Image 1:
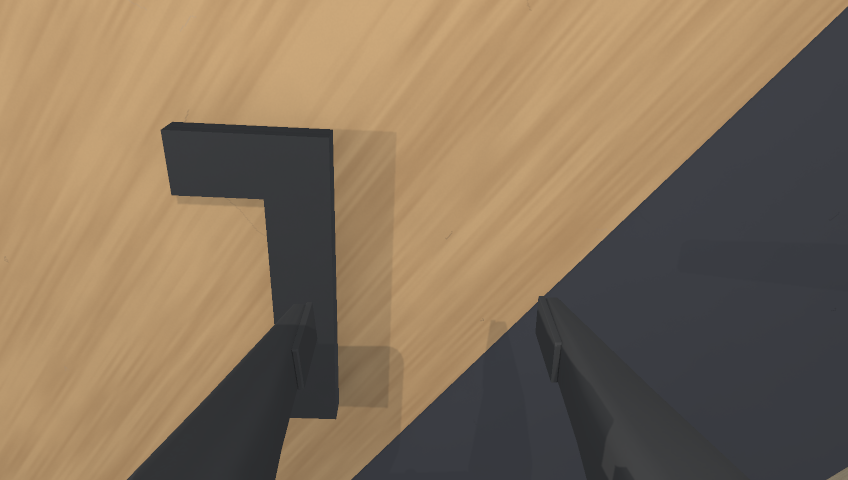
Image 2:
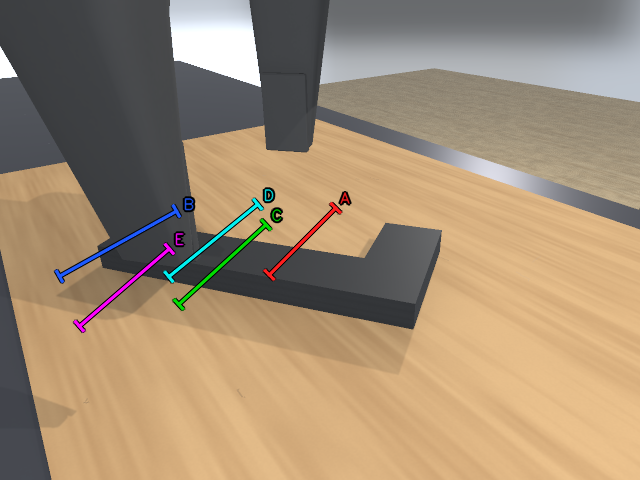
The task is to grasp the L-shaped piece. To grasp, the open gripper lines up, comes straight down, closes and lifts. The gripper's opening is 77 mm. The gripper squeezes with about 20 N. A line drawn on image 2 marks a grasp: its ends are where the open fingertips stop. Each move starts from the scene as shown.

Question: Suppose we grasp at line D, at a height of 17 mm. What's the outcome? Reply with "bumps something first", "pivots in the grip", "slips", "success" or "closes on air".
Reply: closes on air

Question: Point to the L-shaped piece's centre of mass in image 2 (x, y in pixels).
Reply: [285, 265]

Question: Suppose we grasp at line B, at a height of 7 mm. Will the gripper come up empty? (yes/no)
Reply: no

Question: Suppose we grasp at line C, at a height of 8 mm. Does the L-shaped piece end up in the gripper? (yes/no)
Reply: yes
